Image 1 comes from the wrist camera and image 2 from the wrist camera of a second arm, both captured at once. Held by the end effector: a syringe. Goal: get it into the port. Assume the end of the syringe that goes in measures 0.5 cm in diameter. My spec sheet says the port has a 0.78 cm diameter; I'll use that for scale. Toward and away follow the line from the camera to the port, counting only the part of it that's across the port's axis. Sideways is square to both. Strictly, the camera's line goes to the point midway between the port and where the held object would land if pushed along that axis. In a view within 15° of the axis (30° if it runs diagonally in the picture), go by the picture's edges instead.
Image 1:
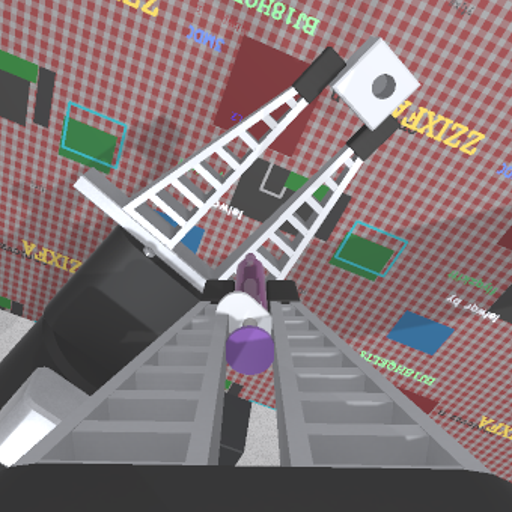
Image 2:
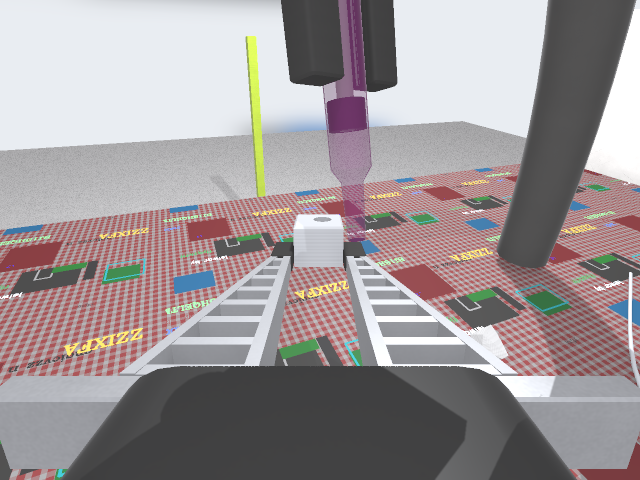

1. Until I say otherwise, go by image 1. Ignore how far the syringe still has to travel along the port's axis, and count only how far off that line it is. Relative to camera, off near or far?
Far
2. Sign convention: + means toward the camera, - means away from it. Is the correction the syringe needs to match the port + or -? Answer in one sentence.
The correction is +.
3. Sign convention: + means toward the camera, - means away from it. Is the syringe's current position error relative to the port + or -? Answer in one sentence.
The error is -.
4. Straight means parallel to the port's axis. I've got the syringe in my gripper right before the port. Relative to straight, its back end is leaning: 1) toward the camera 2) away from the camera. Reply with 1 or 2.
1
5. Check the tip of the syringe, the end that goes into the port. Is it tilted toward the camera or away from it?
Away from it
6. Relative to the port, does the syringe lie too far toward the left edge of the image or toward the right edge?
It lies too far toward the left edge.
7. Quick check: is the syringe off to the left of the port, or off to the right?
It's off to the left.
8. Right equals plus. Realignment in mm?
62.2 mm
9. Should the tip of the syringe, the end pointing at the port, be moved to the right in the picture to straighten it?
Yes
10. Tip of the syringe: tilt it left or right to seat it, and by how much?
Right by 4.1°
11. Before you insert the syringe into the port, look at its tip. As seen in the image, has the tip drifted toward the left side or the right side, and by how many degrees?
The left side, 4.1 degrees
